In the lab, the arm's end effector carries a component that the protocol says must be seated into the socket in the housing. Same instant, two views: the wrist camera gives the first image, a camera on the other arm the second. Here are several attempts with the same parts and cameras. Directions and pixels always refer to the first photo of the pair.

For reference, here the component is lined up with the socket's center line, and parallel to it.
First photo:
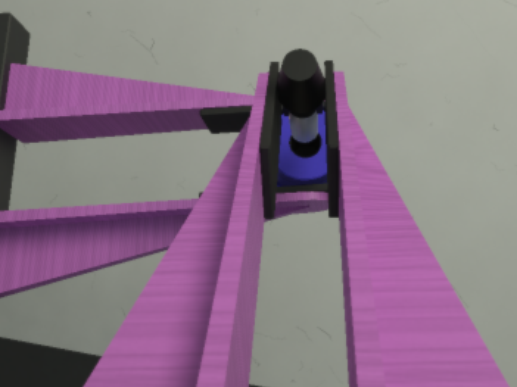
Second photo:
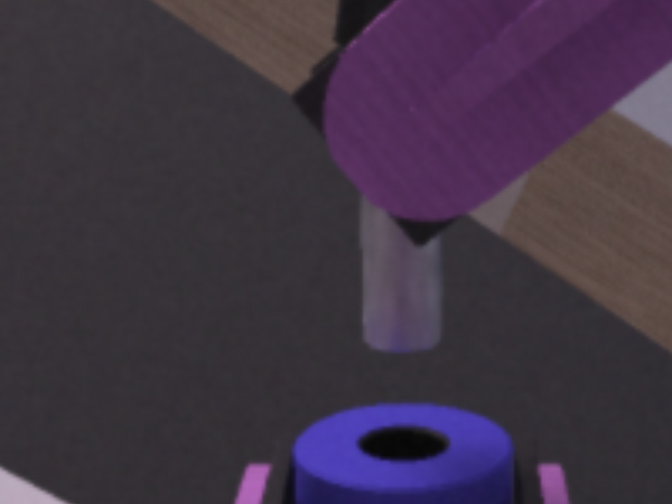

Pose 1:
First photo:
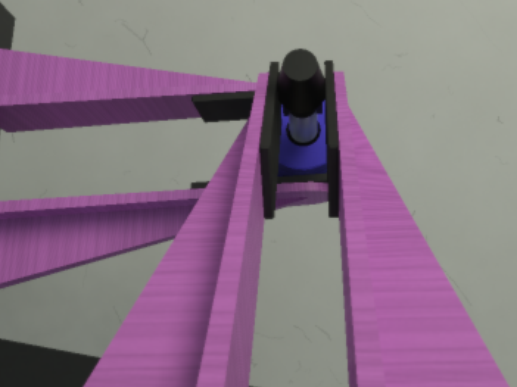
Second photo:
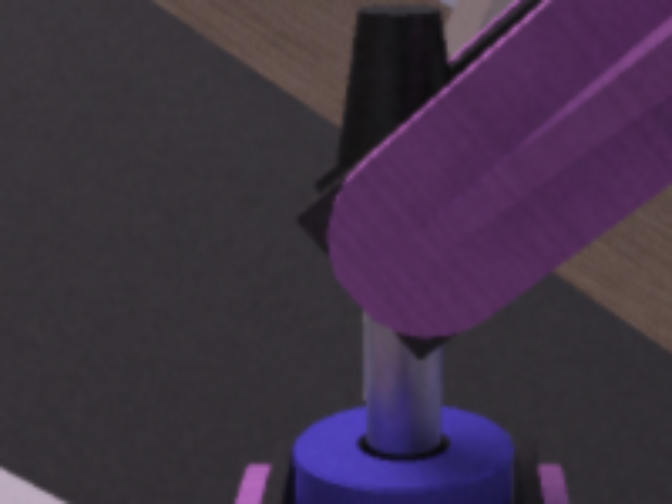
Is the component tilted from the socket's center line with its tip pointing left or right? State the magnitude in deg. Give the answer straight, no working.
0°
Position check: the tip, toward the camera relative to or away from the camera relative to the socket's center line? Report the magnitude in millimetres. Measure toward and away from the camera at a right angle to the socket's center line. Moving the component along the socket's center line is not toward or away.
0.0 mm
